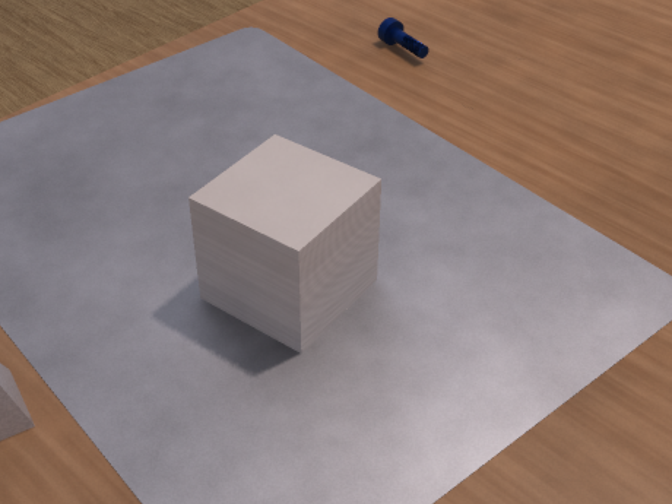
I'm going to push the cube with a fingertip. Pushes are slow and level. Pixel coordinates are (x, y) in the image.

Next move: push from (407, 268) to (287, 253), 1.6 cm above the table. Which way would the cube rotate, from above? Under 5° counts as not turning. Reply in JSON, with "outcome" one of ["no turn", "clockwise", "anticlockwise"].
{"outcome": "anticlockwise"}
